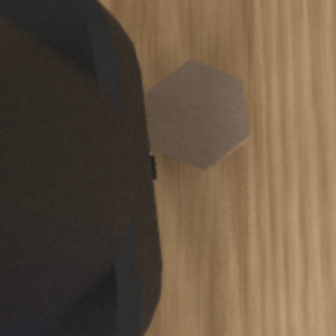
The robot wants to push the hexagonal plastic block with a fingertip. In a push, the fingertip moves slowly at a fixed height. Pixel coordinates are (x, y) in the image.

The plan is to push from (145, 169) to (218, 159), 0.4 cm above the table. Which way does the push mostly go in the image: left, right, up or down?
right

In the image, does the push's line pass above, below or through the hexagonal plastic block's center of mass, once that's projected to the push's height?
Below it

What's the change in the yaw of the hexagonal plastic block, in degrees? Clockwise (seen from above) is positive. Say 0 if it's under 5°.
-37
